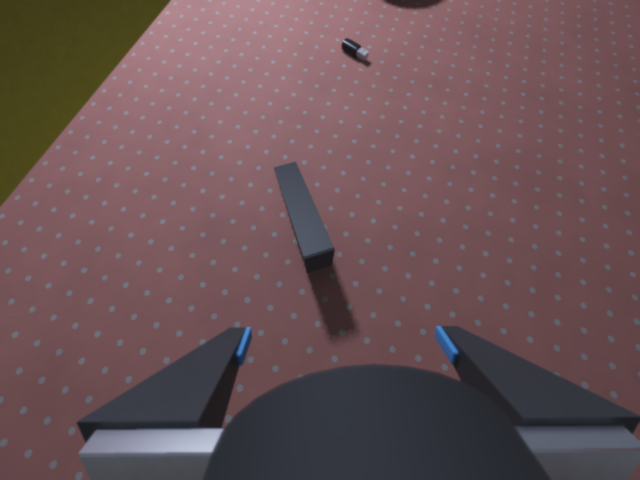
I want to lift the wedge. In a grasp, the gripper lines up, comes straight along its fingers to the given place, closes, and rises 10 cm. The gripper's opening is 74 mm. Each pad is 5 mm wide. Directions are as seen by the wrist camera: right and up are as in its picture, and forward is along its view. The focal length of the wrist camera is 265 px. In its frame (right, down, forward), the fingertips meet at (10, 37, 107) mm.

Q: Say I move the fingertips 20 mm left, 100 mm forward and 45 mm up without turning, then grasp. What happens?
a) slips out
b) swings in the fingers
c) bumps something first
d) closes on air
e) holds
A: e

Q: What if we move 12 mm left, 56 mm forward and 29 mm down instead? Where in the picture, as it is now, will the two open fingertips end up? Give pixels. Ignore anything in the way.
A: (256, 348) and (376, 347)

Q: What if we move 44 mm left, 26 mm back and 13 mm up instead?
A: (85, 319) and (329, 317)

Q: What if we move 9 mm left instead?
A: (230, 331) and (413, 330)

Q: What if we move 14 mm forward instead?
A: (260, 320) and (421, 319)
